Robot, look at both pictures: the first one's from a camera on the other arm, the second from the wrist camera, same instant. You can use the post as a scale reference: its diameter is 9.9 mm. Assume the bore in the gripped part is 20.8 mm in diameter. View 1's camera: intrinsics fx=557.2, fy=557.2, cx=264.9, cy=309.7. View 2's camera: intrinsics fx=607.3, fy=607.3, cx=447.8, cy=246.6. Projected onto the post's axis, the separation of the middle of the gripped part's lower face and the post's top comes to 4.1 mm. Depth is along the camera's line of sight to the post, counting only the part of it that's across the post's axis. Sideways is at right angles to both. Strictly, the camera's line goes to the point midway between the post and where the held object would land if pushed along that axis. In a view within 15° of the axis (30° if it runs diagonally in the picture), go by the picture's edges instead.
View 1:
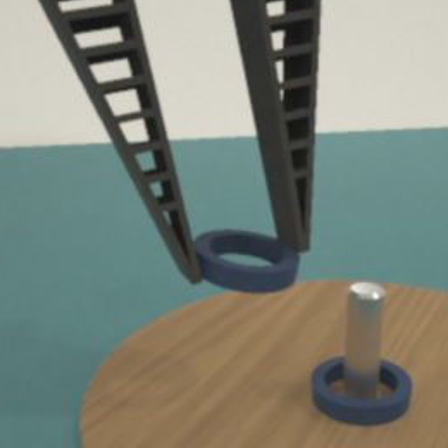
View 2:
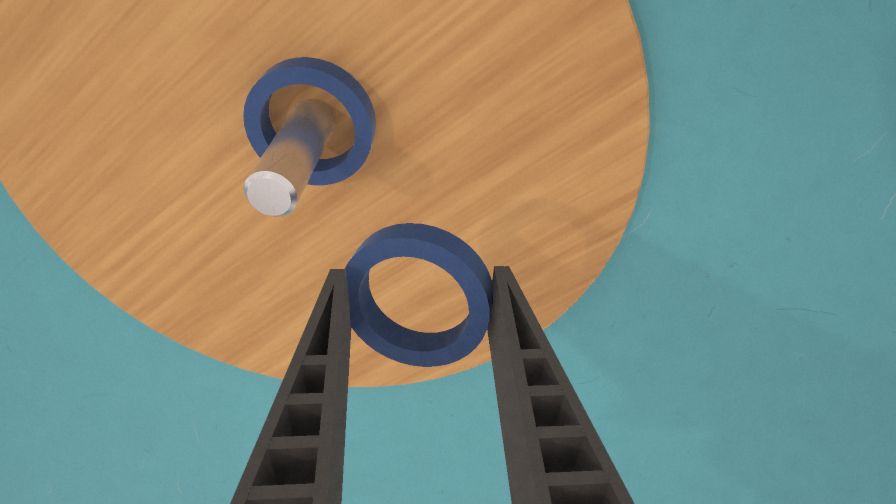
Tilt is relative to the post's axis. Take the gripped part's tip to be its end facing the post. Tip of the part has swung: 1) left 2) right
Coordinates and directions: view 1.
1
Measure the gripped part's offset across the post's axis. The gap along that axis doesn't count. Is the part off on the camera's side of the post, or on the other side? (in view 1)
the other side
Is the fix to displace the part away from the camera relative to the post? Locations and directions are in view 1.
No
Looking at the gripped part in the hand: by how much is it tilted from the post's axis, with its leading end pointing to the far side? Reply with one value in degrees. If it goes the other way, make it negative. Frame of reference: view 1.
2
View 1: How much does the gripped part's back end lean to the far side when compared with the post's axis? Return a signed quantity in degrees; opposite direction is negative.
-2
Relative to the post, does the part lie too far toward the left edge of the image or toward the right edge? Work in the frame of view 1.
It lies too far toward the left edge.
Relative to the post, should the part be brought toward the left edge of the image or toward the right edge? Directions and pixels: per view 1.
It should be brought toward the right edge.
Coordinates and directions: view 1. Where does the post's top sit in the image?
(366, 288)
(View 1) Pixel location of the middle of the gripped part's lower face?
(244, 269)
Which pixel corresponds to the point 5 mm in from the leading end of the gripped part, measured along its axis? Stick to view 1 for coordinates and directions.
(246, 252)
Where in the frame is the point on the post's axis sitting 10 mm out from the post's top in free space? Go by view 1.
(368, 251)
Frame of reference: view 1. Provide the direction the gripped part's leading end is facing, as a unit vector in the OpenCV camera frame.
[-0.16, 0.88, 0.46]
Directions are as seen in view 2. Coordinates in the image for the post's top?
(269, 197)
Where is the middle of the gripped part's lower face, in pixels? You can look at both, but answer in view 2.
(420, 288)
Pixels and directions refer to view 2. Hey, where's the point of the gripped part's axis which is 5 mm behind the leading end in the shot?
(414, 303)
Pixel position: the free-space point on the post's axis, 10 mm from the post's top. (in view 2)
(250, 228)
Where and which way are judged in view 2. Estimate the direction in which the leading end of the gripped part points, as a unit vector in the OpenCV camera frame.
[0.21, -0.48, 0.85]
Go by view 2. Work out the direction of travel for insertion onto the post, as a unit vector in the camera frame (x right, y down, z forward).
[0.07, -0.60, 0.80]
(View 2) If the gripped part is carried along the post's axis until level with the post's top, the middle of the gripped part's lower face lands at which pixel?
(423, 274)
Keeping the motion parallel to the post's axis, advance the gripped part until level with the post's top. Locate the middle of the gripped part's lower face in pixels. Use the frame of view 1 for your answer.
(244, 284)
